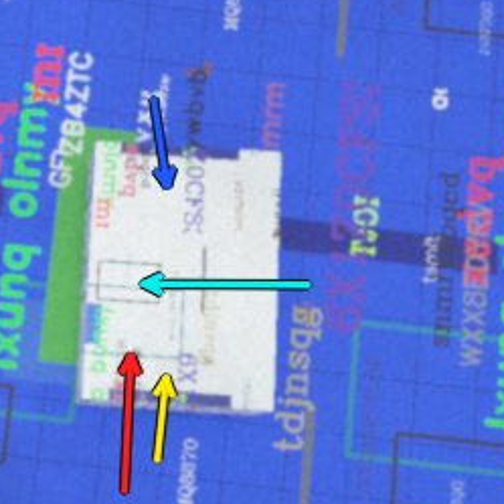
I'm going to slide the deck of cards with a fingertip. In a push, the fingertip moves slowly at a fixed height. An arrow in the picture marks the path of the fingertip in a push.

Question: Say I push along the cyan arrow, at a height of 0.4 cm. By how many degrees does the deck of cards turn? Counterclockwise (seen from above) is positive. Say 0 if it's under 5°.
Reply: 0
